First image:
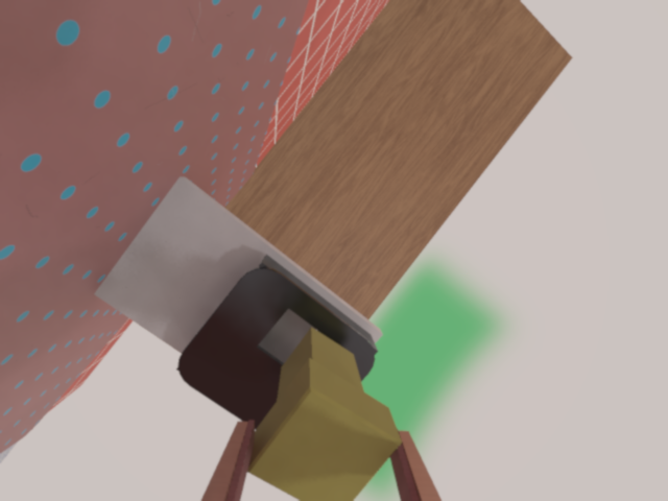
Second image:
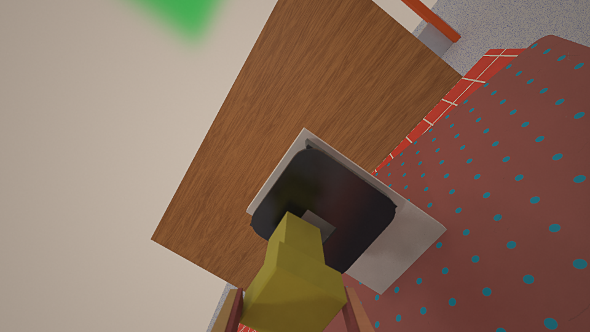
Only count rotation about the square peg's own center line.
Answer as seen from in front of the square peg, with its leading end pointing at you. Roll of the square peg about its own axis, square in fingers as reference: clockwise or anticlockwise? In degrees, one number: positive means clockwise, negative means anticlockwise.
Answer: -31
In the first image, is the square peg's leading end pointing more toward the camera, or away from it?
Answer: Away
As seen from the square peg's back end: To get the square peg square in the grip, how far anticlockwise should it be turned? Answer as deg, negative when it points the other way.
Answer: 31
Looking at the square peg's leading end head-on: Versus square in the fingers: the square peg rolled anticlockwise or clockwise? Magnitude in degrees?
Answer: 31° anticlockwise
